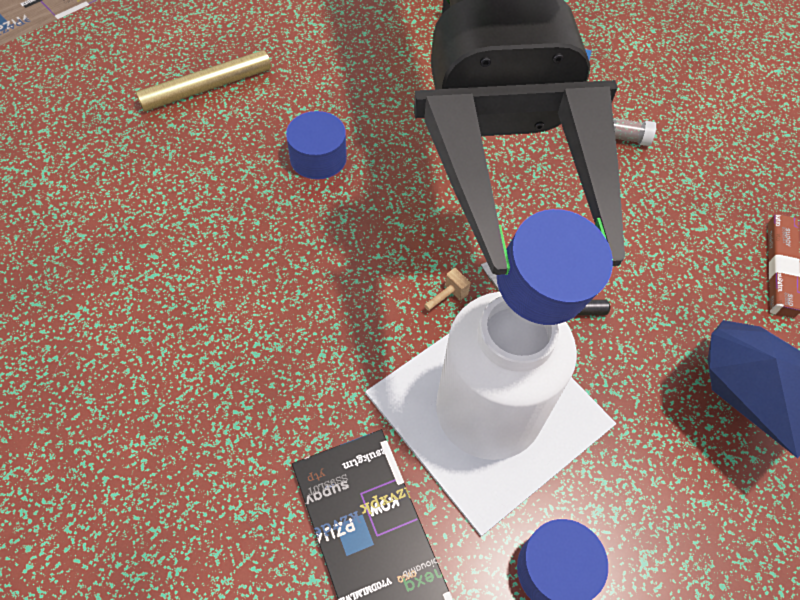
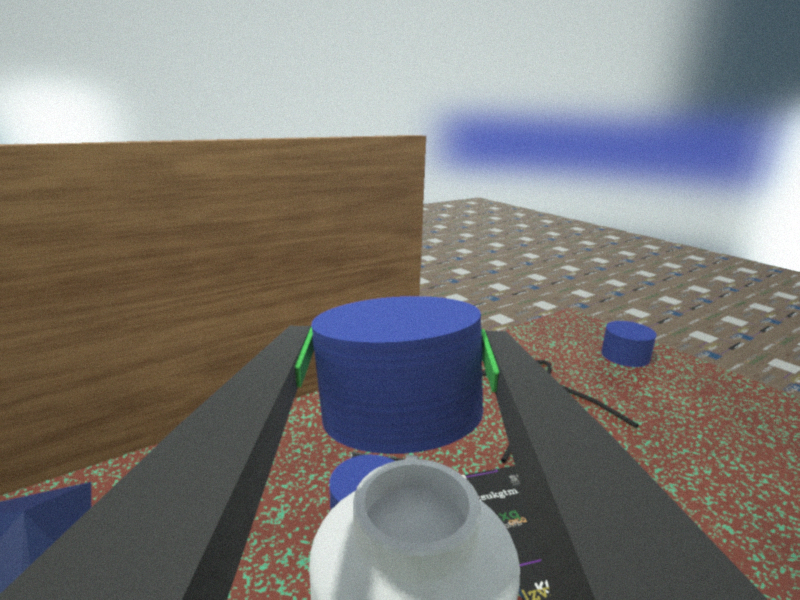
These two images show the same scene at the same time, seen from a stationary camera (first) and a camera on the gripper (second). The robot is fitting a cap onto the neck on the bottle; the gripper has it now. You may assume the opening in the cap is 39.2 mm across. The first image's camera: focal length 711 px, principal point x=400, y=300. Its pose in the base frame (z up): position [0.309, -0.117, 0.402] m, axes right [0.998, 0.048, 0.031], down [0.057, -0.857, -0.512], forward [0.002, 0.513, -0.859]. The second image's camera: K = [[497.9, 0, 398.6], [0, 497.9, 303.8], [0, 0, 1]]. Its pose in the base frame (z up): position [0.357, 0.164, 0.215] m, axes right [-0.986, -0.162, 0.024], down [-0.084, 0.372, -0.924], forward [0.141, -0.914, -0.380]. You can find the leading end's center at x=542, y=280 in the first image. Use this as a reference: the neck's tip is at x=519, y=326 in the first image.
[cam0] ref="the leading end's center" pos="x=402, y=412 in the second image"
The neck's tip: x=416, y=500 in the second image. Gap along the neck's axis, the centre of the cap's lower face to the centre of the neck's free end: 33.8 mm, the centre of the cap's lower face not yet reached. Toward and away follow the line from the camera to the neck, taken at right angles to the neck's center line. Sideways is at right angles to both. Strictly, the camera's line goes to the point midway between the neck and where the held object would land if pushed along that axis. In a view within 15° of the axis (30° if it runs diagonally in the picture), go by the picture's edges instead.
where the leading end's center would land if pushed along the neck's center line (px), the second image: x=399, y=510
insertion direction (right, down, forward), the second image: [-0.02, 0.92, 0.38]
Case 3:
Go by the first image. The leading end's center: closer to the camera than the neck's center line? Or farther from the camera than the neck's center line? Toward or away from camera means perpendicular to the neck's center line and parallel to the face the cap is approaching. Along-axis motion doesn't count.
farther
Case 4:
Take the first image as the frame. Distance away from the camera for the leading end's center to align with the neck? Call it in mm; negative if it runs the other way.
-6.1
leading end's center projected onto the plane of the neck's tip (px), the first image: x=528, y=318
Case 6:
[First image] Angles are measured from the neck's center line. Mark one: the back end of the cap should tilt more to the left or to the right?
left
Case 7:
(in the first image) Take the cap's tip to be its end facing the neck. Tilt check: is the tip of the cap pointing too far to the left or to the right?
left
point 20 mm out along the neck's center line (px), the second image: x=419, y=445
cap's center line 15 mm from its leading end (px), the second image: x=398, y=358
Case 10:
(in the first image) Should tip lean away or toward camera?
toward
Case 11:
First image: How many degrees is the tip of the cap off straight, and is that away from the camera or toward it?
5°, away from the camera
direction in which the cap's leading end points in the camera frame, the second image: [0.06, 0.97, 0.24]
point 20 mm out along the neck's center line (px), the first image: x=527, y=305
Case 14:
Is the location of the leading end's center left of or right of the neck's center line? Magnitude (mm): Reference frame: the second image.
5.0 mm left
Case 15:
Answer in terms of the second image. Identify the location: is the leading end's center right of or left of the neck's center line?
left
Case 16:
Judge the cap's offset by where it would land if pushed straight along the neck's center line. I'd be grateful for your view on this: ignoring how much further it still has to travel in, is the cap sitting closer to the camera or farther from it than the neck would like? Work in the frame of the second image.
closer
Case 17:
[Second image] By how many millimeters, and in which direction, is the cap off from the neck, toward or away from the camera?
4.3 mm toward the camera
